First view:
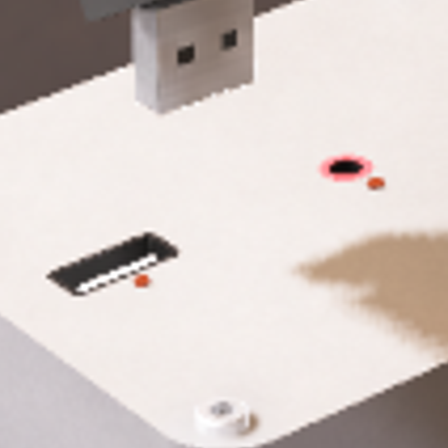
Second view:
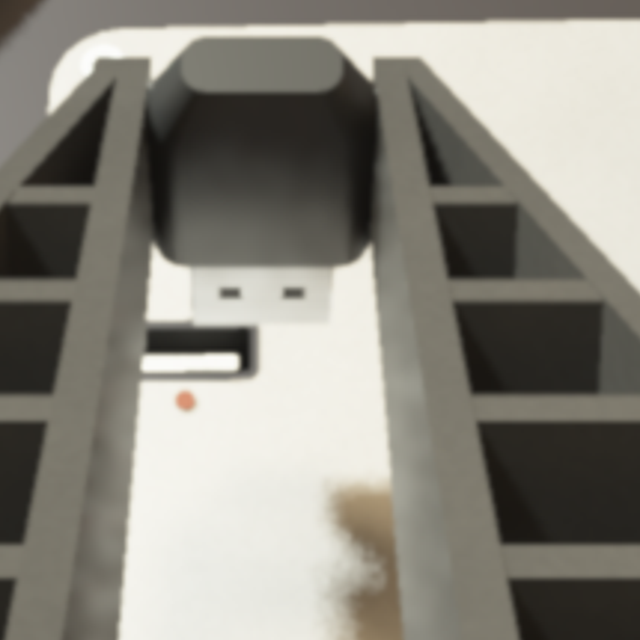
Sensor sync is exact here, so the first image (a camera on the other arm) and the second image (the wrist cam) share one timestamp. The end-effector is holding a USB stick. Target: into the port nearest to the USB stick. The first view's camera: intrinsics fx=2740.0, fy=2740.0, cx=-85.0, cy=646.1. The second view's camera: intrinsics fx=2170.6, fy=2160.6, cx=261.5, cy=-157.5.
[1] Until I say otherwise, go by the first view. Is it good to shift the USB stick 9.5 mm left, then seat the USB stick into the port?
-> Yes. It's already straight, so go ahead.
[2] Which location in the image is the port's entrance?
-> [113, 264]
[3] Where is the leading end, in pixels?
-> [195, 92]
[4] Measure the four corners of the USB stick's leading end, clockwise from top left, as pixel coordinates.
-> [134, 102], [229, 68], [256, 82], [159, 117]
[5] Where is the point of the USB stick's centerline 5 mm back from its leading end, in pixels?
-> [194, 46]
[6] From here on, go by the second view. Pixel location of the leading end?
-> [261, 302]
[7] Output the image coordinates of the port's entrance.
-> [186, 350]
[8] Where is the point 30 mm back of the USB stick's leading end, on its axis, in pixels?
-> [261, 110]
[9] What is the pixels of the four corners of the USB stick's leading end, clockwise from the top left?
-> [192, 278], [331, 278], [332, 325], [191, 325]
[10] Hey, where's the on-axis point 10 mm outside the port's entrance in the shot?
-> [179, 299]
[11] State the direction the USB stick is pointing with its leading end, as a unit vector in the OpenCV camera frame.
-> [0.00, 0.65, 0.76]
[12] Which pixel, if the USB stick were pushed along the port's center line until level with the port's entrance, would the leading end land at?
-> [268, 403]
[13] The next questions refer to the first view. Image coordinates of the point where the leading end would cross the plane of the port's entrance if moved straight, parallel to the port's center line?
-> [203, 258]
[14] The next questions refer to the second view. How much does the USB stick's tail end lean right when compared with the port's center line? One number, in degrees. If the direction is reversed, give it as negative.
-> +2
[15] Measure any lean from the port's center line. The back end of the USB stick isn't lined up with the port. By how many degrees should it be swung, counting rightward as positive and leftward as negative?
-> -2°
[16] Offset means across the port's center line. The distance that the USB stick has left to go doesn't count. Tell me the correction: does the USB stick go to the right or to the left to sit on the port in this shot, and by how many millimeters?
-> To the left, 7.2 millimeters
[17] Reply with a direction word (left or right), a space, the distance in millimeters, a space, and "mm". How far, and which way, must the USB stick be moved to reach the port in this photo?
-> left 7.2 mm
